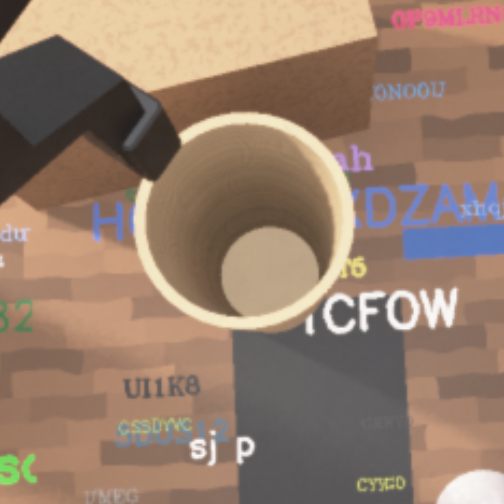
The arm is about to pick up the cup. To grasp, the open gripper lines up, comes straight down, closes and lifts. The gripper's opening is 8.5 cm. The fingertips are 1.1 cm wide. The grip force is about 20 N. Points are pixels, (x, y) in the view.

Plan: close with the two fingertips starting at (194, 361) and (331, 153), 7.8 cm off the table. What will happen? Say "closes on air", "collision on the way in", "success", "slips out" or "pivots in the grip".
success
